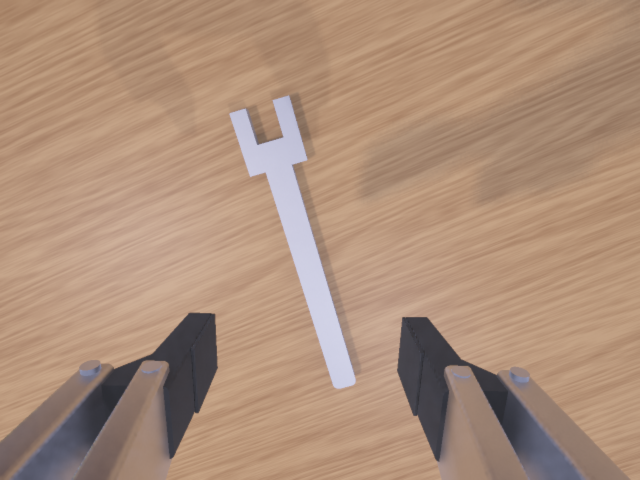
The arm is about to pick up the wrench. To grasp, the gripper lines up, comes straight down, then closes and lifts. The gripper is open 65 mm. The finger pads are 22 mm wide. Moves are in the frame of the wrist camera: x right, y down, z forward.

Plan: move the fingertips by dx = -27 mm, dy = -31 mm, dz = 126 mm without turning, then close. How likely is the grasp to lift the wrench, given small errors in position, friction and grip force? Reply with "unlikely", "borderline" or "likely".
borderline
